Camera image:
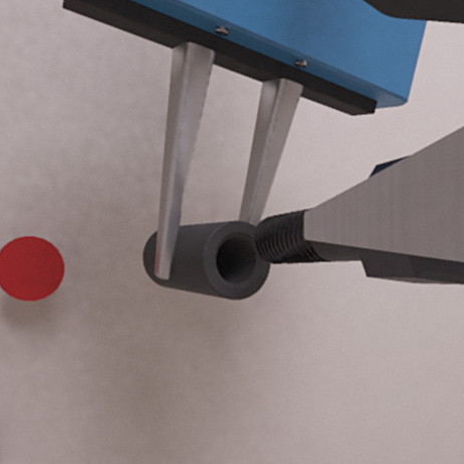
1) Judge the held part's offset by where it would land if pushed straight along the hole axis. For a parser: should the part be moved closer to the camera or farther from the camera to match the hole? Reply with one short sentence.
It should be moved closer to the camera.
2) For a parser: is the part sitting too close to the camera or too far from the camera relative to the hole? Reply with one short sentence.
It is too far from the camera.
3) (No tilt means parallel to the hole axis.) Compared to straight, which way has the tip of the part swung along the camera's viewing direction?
Away from the camera
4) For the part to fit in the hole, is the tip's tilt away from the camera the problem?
Yes
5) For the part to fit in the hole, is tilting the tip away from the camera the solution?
No
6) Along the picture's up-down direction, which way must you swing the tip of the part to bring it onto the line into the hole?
Upward
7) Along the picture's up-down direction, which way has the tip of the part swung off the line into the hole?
Downward
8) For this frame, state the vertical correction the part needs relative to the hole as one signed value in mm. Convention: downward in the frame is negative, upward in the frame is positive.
-7.0 mm
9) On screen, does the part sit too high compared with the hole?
Yes
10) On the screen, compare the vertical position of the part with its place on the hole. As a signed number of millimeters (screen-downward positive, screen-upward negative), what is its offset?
-7.0 mm
